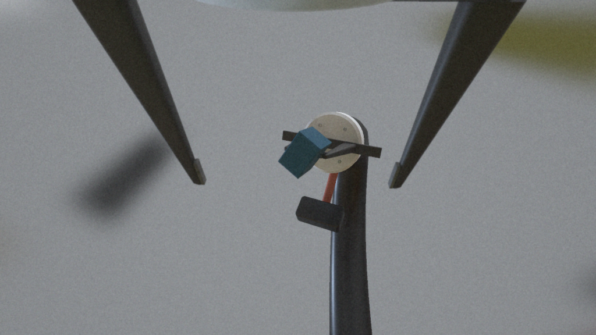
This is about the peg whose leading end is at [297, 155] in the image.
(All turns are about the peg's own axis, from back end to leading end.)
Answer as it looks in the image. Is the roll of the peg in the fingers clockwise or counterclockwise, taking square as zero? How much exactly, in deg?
30° clockwise
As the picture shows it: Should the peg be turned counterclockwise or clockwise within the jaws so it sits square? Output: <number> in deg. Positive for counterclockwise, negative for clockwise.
30
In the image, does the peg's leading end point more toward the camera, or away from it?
Toward
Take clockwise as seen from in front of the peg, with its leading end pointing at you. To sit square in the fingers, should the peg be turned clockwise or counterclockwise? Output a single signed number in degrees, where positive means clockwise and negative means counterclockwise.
-30
